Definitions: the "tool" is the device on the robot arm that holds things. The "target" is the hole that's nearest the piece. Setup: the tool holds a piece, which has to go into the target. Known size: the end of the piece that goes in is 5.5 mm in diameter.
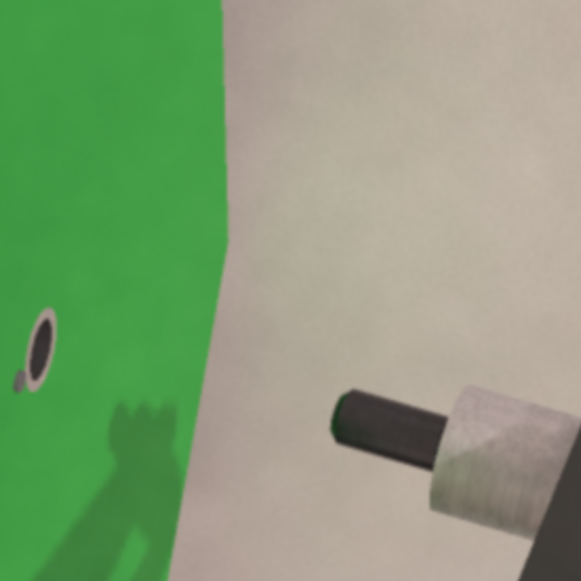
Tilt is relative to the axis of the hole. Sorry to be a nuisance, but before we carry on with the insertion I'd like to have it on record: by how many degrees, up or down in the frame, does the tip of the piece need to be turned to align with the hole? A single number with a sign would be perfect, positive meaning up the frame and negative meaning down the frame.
-4°
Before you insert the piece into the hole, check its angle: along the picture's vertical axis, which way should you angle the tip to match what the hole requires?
Down
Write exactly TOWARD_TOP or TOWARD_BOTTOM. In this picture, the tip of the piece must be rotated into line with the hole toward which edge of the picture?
TOWARD_BOTTOM
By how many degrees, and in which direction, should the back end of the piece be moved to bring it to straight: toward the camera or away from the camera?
8°, away from the camera
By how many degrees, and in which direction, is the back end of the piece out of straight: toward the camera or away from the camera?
8°, toward the camera
